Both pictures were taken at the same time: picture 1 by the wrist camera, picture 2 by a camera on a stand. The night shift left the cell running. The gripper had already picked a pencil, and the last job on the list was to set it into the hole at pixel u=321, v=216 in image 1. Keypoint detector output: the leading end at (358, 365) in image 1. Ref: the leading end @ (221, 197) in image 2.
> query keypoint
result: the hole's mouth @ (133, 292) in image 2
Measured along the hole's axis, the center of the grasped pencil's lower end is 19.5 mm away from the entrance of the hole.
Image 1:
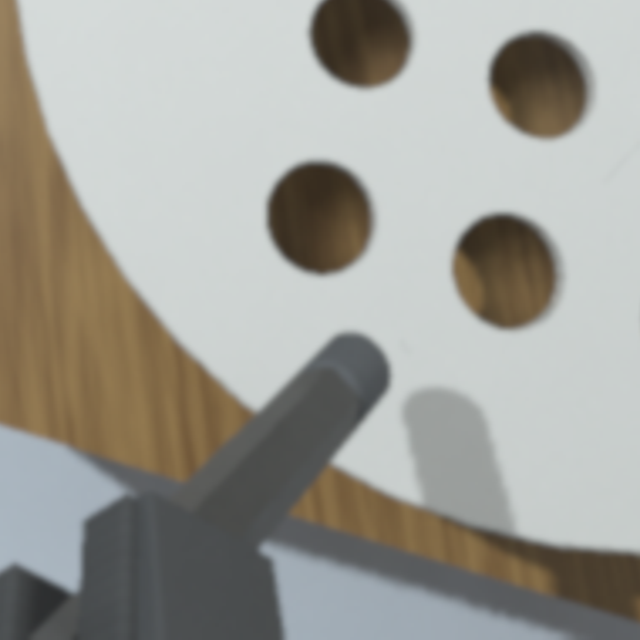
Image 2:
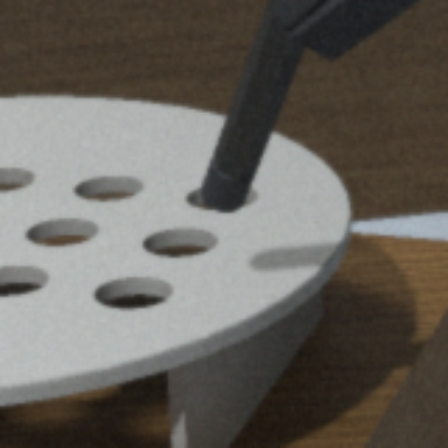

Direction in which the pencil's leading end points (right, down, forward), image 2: [-0.15, 0.58, 0.80]
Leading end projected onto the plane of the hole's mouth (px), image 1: (336, 355)
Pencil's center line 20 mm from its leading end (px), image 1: (298, 431)
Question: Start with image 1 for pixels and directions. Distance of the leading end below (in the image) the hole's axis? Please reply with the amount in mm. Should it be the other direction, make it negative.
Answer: 18.5
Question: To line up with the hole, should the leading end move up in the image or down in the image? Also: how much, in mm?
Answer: Up, 18.5 mm
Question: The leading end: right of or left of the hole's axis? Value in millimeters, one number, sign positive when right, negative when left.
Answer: 1.3
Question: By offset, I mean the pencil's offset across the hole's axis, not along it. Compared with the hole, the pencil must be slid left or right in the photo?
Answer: Left
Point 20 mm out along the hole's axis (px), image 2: (127, 199)
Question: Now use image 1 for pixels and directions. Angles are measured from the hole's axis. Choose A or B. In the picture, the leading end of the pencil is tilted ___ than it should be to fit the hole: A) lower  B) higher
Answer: B
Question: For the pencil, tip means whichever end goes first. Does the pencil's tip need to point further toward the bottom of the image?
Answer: Yes
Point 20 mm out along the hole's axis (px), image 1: (341, 210)
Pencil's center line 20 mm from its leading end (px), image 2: (245, 133)
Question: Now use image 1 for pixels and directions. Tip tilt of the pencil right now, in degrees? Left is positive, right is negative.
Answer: -28.9°
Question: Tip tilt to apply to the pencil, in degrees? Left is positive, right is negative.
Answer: +28.9°
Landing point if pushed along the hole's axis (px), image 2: (226, 288)
